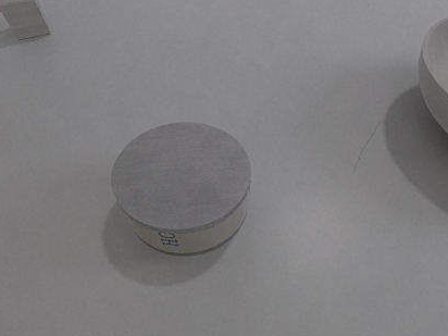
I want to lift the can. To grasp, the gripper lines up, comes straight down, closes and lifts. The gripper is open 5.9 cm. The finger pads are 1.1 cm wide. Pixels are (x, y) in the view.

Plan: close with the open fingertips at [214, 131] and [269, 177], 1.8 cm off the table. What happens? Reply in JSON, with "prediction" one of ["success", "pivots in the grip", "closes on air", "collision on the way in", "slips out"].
{"prediction": "slips out"}
